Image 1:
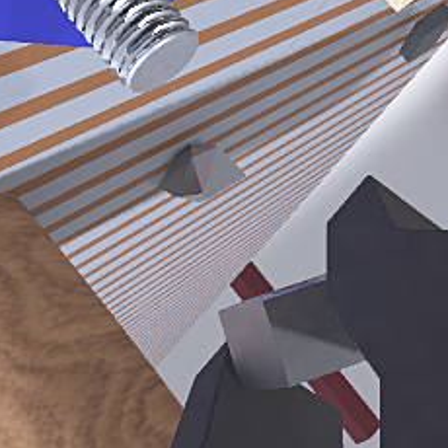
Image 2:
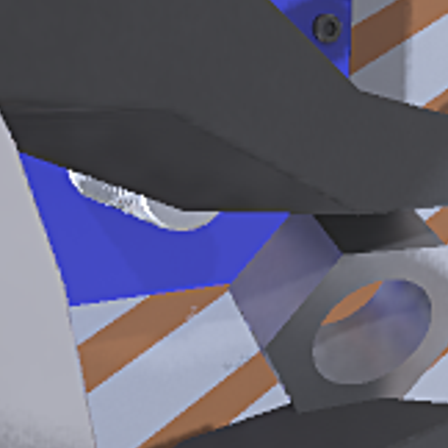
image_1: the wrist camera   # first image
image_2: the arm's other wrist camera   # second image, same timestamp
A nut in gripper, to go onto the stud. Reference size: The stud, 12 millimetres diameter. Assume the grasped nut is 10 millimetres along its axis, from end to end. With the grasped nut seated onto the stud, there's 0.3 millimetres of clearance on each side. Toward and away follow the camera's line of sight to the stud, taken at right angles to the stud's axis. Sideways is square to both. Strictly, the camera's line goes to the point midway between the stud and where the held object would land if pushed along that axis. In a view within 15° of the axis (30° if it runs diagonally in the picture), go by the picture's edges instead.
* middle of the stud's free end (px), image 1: (164, 64)
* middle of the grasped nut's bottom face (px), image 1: (302, 282)
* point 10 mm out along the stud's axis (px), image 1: (212, 122)
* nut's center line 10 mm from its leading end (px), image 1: (327, 359)
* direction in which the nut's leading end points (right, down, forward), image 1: [-0.31, -0.94, 0.10]
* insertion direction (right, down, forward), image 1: [-0.63, -0.76, 0.13]
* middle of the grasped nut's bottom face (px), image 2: (332, 275)
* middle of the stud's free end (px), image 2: (188, 185)
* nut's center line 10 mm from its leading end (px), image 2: (373, 331)
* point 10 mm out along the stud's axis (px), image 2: (227, 199)
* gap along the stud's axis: 32.9 mm
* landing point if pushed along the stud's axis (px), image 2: (187, 220)
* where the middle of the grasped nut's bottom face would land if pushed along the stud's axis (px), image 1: (144, 87)
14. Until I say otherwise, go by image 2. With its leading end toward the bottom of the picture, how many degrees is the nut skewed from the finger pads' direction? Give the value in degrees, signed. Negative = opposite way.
-28
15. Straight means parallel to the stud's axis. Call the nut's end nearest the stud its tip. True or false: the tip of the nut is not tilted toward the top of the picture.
False
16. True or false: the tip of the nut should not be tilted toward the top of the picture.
True
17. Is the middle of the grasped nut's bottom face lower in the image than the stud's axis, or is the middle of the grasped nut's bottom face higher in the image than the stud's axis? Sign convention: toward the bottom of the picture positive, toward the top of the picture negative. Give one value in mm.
+4.0
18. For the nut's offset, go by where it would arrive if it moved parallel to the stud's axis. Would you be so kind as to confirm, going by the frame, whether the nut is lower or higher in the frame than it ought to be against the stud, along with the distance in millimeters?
Lower, 4.0 mm
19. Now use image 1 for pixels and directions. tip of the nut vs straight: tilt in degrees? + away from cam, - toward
-3°
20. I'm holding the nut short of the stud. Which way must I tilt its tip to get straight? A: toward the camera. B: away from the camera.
B
